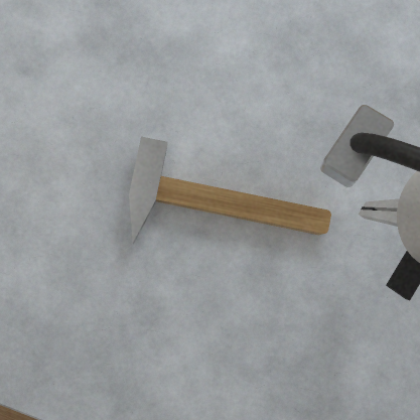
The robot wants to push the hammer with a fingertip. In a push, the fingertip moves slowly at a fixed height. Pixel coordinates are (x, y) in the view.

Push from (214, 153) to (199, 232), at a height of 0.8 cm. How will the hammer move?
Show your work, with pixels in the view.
In the view, it goes mostly down.
The center of mass is at (155, 184).
The push's line passes right of the center of mass.
Pushing down, right of the center of mass, turns it clockwise.
Answer: It slides, and turns clockwise by about 40° (seen from above).
